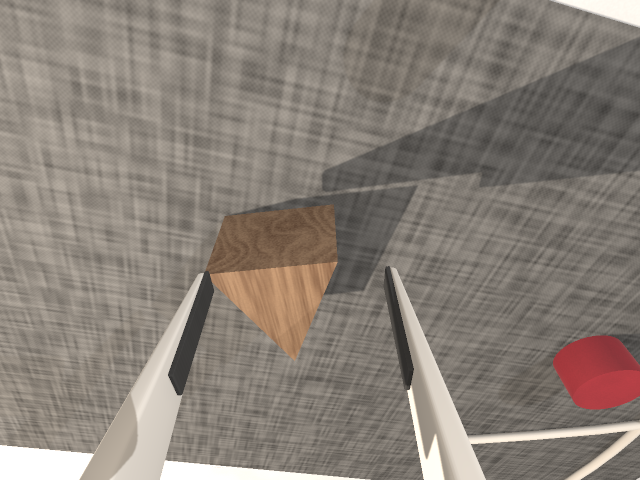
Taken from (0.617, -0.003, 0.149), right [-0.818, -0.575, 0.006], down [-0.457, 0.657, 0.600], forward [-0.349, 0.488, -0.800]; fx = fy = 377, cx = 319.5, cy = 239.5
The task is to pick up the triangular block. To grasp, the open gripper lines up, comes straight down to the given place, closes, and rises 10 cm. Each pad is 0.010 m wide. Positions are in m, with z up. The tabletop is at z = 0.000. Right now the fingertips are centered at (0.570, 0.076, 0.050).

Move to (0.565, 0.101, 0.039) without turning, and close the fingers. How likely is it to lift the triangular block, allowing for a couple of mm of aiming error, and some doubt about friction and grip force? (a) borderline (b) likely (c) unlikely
a
